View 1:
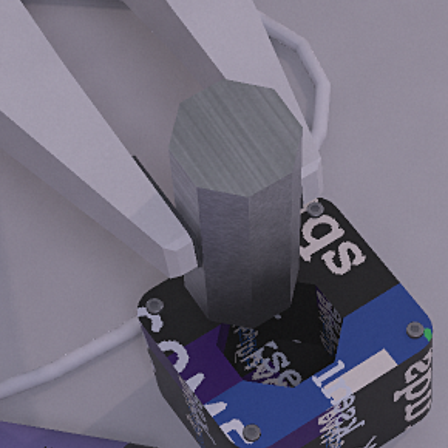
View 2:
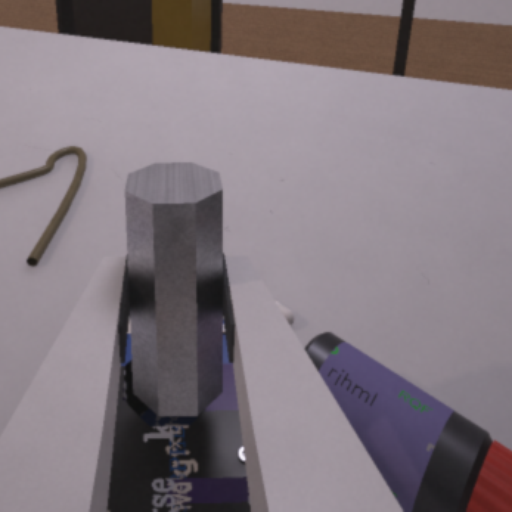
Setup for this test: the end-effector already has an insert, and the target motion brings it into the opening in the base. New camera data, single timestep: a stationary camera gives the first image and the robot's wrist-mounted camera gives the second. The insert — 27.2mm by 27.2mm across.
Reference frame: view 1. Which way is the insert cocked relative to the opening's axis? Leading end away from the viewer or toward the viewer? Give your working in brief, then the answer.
Leading end at [242, 276]
50 mm back along its center line: [237, 176]
If it were straight, that would be at [221, 157]
The difference has a component of 20.4 px toward the viewer
At about 3.66 px/mm, that's 20.4 / 3.66 = 5.6 mm
Its rear end leans asin(5.6 / 50) = 6° that way, so its leading end points away from the viewer
Final answer: Away
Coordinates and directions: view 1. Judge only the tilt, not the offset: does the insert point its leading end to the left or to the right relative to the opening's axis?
Left
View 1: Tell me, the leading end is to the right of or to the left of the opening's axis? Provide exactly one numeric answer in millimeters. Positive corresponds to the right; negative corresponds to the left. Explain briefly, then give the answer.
Leading end at [242, 276], opening at [279, 332]
Gap along the axis ≈ 14.9 mm
Pushed straight in, it lands at [247, 307]
Its miss has a component of 28.2 px to the left
Scale that way ≈ 3.83 px/mm
Offset = 28.2 / 3.83 = 7.4 mm
Final answer: -7.4
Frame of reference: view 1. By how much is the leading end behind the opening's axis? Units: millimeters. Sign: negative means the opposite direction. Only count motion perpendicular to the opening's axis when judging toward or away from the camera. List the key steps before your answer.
View 1: leading end at [242, 276], opening at [279, 332]
View 2: leading end at [177, 377], opening at [169, 380]
Let g be the gap along the axis, d the offset away from view 1's camera, and s the offset to the right in view 1
s ≈ -7.4 mm
In view 1 it looks 15.1 mm out along the axis: 0.51 g + 0.86 d + 0.01 s = 15.1
In view 2 it looks 0.7 mm out along the axis: 0.63 g - 0.7 d + 0.35 s = 0.7
Solving: g = 15.0 mm, d = 8.8 mm
Final answer: +8.8
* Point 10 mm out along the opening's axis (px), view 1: [277, 312]
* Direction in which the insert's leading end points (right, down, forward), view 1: [-0.07, 0.29, 0.96]
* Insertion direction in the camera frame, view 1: [0.01, 0.38, 0.92]
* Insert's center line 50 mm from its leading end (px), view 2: [174, 233]
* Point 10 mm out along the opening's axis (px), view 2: [168, 358]
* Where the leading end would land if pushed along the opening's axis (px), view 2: [178, 411]
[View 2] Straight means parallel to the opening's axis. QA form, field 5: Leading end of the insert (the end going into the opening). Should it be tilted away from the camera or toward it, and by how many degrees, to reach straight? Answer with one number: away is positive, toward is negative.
7°
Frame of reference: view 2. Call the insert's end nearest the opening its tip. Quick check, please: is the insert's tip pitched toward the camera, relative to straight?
Yes
